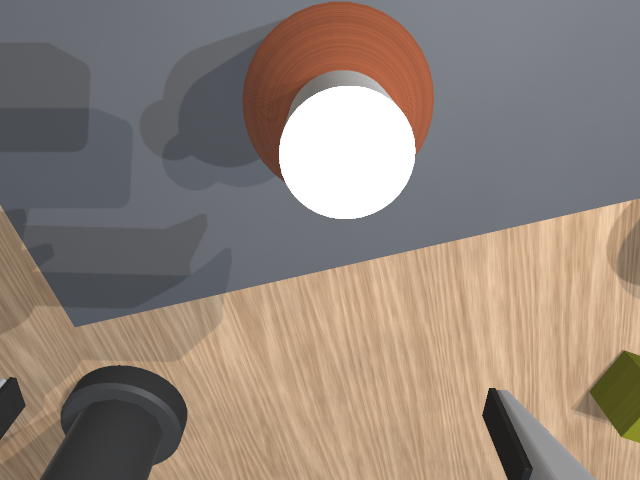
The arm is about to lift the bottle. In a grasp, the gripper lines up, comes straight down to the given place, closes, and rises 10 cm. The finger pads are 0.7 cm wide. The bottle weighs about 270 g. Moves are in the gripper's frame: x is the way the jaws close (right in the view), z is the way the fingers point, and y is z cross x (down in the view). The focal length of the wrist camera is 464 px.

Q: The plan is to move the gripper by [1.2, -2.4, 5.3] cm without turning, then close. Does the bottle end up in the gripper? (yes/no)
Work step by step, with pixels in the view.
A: Open fingertips: [161, 172] and [483, 181]
Their height above the table: 15.3 cm
Way in: clear.
The fingers overlap it by 2.3 cm from their tips.
They only catch its edge, so the first finger pushes it aside.
Answer: no

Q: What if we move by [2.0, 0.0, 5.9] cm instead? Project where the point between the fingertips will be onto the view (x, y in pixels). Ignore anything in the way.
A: [346, 249]

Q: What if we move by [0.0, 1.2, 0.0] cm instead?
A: [257, 444]

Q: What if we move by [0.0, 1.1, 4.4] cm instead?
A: [276, 307]

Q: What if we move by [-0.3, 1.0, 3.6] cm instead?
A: [261, 323]
